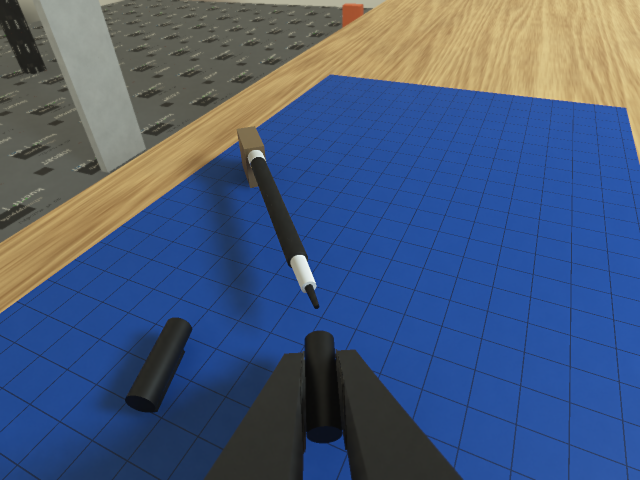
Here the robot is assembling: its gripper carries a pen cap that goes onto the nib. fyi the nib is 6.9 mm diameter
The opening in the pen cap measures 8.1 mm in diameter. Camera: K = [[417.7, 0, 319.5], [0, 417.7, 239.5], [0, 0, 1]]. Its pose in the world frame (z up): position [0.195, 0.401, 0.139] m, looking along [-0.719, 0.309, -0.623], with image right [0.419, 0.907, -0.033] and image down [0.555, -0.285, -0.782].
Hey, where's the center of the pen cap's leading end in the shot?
(319,339)
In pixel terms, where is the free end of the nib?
(316,307)
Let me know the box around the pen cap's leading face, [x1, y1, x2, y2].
[304, 329, 333, 348]
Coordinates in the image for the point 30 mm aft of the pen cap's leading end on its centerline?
(323,419)
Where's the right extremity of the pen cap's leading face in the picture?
(333,336)
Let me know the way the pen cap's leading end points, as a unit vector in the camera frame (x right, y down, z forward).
[-0.05, -0.63, 0.77]
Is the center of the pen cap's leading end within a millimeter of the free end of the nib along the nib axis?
No
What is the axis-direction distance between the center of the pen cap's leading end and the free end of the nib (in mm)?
12 mm
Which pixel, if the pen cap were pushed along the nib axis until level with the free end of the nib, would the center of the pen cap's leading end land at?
(309,315)
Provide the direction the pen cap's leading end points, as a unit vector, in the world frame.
[-0.93, 0.38, 0.02]
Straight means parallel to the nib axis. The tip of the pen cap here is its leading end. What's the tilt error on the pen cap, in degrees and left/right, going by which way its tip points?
14.4° right
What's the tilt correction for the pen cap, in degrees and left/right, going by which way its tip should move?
14.4° left
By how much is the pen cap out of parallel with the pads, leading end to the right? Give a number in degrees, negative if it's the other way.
0.0
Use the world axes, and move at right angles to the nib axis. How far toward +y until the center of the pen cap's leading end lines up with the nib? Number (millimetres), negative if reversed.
+3
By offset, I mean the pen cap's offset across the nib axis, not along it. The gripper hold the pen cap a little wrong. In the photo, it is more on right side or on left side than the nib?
Left side
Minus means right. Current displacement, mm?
4 mm
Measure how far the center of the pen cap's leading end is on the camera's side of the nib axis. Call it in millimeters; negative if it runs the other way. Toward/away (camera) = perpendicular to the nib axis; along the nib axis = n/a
-3
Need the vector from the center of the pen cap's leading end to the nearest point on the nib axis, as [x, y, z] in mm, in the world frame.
[0.4, 3.0, 3.3]
